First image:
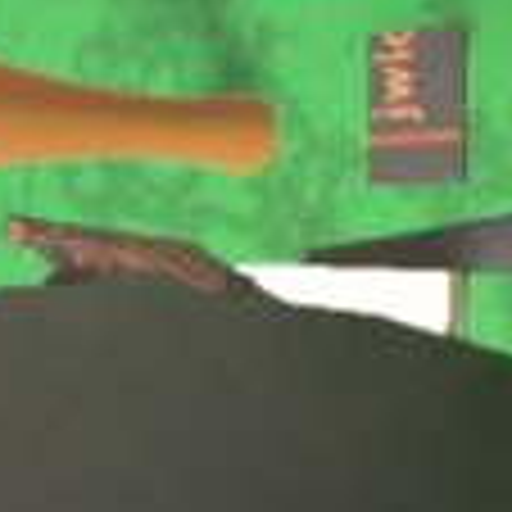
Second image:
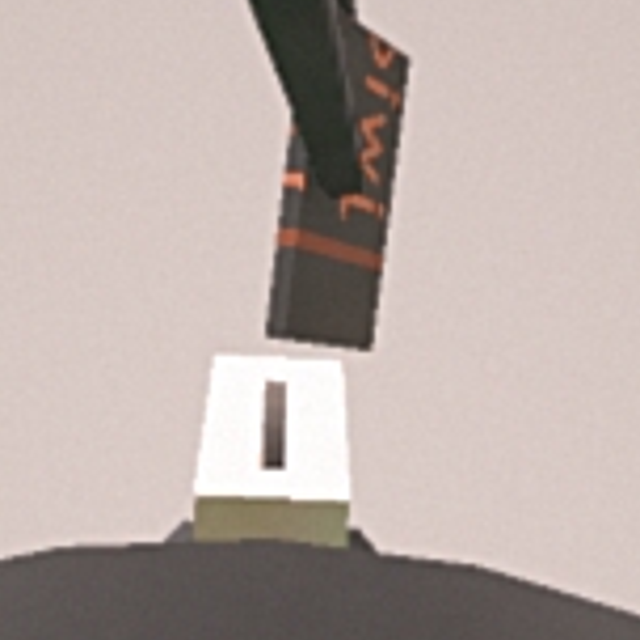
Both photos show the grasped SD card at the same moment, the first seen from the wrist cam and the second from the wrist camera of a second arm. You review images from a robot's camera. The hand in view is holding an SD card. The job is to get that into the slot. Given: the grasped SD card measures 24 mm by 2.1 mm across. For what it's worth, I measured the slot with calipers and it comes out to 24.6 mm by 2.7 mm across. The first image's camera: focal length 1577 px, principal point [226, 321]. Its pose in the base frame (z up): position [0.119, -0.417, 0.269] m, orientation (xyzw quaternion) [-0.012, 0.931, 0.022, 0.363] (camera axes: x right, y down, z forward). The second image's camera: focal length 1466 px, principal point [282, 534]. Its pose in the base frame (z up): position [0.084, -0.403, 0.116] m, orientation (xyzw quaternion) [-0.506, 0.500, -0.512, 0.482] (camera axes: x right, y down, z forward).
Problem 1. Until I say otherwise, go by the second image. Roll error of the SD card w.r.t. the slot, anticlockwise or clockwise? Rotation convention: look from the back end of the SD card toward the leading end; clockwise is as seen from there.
Clockwise

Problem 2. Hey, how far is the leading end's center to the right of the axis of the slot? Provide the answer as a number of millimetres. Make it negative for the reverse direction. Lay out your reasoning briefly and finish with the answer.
Leading end at [322, 345], slot at [275, 420]
Gap along the axis ≈ 8.0 mm
Pushed straight in, it lands at [317, 417]
Its miss has a component of 41.8 px to the right
Scale that way ≈ 9.39 px/mm
Offset = 41.8 / 9.39 = 4.5 mm
Final answer: 4.5

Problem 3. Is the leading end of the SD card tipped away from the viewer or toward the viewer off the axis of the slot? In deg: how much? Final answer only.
Toward, 20°

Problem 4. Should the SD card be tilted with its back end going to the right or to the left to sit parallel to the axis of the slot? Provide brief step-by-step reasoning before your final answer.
Leading end at [322, 345]
30 mm back along its center line: [359, 49]
If it were straight, that would be at [339, 45]
The difference has a component of 22.2 px to the right
At about 10.16 px/mm, that's 22.2 / 10.16 = 2.2 mm
Its back end leans asin(2.2 / 30) = 4° that way, so its leading end points to the left
Final answer: Left

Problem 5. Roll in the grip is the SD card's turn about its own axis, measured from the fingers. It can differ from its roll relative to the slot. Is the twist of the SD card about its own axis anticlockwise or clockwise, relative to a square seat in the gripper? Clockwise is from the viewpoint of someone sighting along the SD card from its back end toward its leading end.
Clockwise

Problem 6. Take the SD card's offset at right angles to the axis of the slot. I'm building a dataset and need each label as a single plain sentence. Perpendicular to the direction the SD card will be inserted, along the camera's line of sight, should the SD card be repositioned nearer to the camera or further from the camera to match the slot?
It should be repositioned nearer to the camera.

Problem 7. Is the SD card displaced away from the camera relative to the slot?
Yes
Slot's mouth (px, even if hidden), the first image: [290, 331]
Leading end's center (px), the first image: [263, 295]
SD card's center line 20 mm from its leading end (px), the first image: [154, 283]
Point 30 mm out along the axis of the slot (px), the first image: [220, 346]
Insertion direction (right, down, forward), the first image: [0.28, -0.05, 0.96]
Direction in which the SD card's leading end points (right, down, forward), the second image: [-0.12, 0.98, 0.13]
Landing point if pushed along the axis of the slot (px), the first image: [280, 293]
